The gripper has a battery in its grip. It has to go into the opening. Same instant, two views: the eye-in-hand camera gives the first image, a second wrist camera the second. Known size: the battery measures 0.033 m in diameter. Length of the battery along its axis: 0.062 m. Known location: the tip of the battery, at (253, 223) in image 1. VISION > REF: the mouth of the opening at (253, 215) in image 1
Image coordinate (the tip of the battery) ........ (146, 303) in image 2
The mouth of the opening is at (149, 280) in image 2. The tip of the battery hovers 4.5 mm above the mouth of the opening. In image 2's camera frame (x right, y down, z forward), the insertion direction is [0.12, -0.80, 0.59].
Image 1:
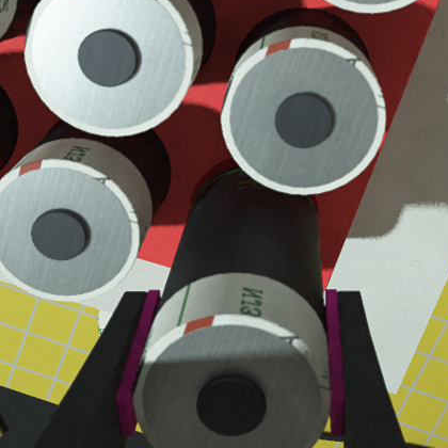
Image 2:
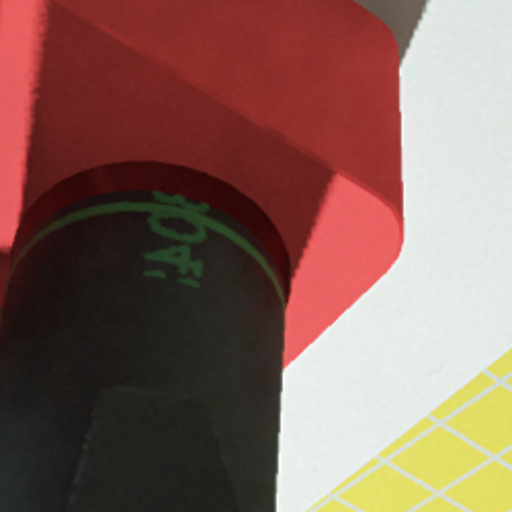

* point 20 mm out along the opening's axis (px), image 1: (247, 256)
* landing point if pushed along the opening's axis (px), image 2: (150, 278)
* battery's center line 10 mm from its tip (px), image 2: (137, 363)
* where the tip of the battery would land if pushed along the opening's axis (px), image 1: (254, 215)

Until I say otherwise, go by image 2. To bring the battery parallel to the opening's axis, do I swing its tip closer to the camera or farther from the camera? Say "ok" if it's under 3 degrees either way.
ok

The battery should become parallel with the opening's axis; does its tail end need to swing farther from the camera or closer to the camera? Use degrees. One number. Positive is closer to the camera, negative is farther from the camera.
0
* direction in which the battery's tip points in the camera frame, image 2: [0.12, -0.79, 0.59]
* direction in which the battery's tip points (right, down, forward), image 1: [-0.01, -0.25, 0.97]
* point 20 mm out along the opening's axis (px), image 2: (131, 400)
